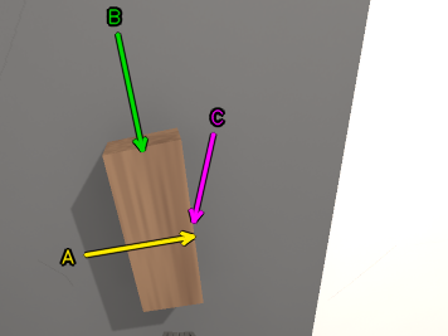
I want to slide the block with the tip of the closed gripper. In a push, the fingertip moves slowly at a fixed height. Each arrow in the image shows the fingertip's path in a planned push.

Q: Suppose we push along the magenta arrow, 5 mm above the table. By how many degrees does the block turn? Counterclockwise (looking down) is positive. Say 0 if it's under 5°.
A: 0
